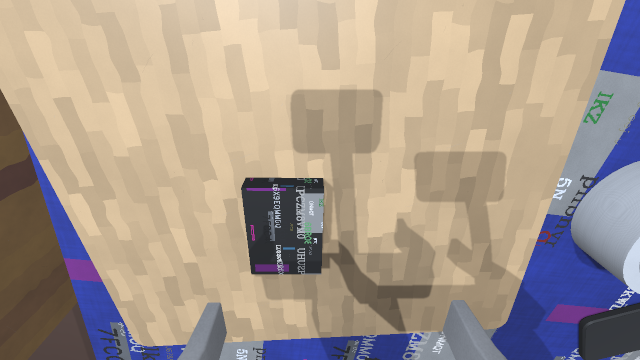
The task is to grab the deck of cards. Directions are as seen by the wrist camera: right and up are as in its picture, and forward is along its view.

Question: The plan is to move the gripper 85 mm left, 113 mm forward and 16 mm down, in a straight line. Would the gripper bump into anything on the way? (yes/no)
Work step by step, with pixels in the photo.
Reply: Path of the gripper's tip: (336, 317) to (223, 271)
Height above the table: 119 mm to 24 mm
Nothing is in the way.
Answer: no
